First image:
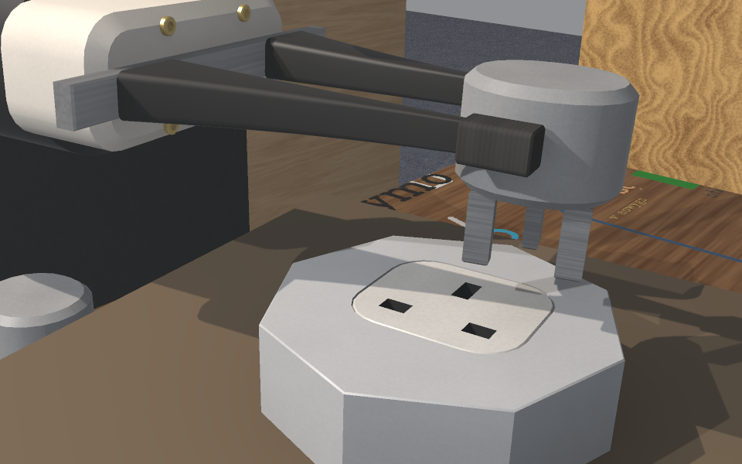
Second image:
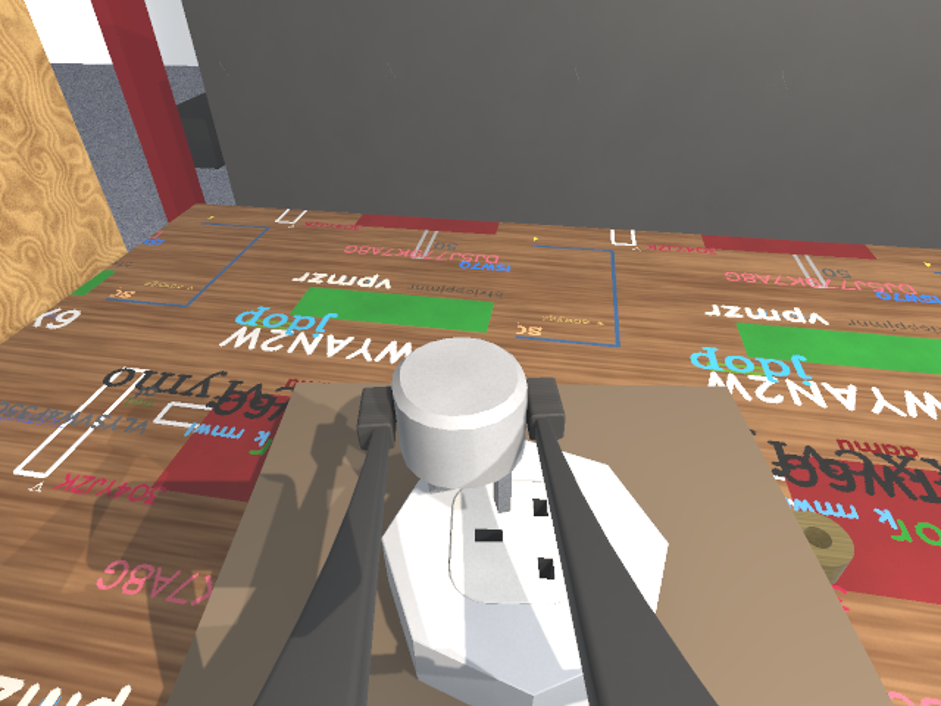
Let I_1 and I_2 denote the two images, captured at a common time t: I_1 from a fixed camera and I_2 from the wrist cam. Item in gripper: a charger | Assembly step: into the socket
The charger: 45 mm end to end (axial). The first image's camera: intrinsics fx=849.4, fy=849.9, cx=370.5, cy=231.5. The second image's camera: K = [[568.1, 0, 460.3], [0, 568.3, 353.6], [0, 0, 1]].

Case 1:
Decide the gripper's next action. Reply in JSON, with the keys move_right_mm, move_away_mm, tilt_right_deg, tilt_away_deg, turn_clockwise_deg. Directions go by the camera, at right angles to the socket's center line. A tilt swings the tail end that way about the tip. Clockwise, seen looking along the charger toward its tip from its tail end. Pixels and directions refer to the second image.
{"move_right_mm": 15.6, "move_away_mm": -11.6, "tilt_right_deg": 2, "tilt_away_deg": -1, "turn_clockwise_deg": 13}
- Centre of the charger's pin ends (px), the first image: (526, 254)
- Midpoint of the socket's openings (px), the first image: (453, 302)
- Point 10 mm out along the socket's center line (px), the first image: (456, 265)
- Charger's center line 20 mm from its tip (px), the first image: (537, 178)
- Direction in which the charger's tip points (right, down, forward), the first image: [-0.06, 0.92, 0.38]
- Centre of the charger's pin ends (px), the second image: (464, 483)
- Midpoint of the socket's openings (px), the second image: (512, 535)
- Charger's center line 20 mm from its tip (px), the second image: (462, 439)
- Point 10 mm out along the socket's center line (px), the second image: (514, 516)
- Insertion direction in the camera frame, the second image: [0.02, 0.80, 0.61]
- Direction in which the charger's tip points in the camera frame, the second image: [0.04, 0.81, 0.59]
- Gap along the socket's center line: 10.1 mm
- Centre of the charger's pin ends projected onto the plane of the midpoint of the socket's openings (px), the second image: (464, 503)
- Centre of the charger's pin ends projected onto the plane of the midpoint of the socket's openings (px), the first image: (522, 291)
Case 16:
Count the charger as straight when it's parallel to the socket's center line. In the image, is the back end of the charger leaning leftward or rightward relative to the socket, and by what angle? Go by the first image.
Rightward, 2°
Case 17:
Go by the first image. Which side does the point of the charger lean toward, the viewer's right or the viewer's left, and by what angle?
The viewer's left, 2°
